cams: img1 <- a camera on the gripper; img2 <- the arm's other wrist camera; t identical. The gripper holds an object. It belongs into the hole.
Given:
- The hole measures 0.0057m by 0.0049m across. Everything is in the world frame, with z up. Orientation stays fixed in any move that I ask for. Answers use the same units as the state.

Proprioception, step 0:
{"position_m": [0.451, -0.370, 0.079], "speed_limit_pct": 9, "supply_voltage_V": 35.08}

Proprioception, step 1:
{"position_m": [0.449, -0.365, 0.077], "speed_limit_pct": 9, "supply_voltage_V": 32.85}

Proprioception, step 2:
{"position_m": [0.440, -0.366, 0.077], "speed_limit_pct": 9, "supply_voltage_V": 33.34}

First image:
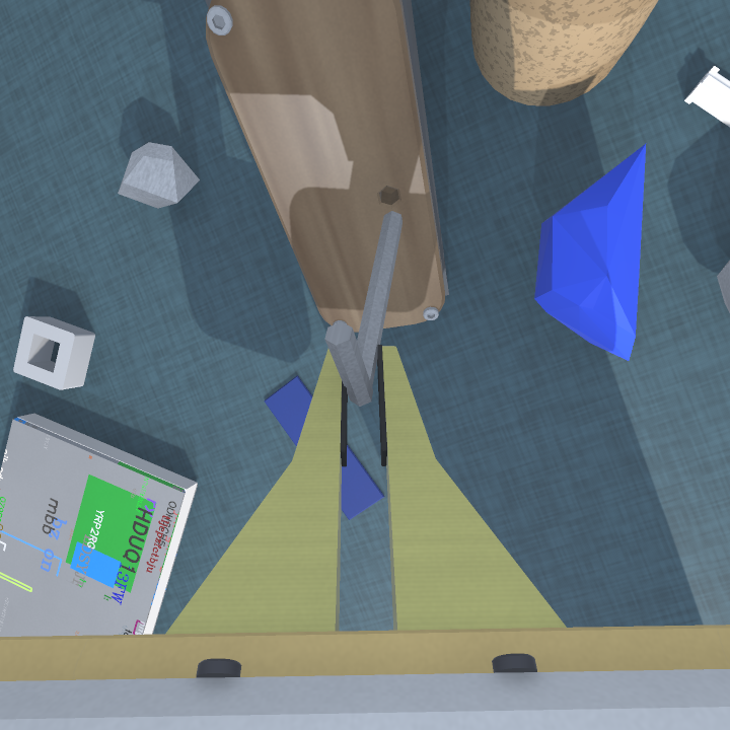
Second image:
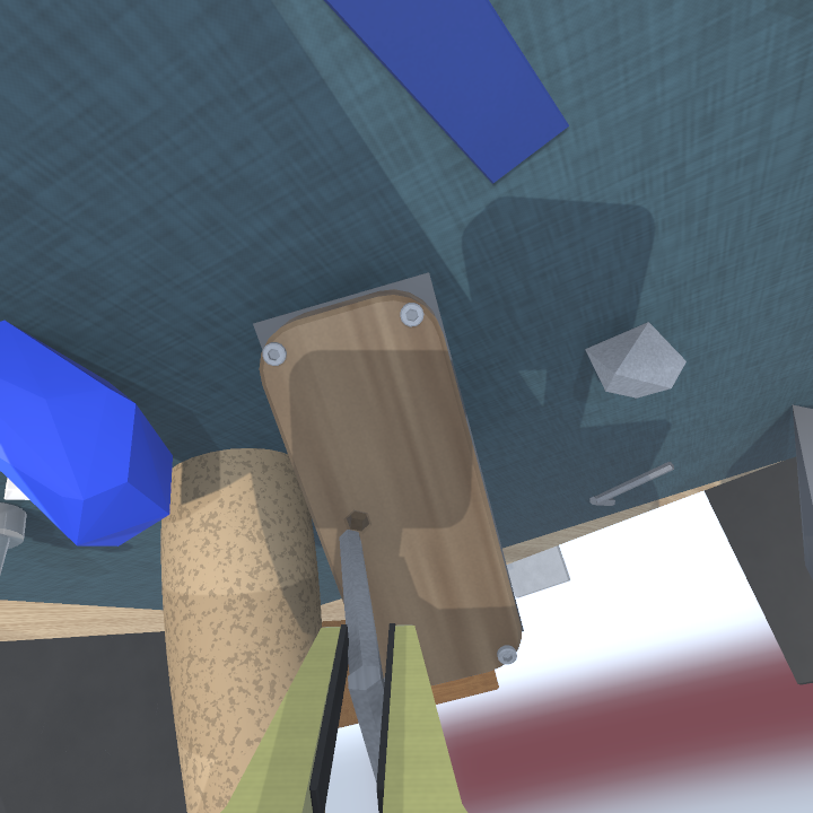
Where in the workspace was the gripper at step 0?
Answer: [0.451, -0.370, 0.079]
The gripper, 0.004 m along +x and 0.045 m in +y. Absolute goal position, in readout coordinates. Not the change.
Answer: [0.444, -0.321, 0.077]
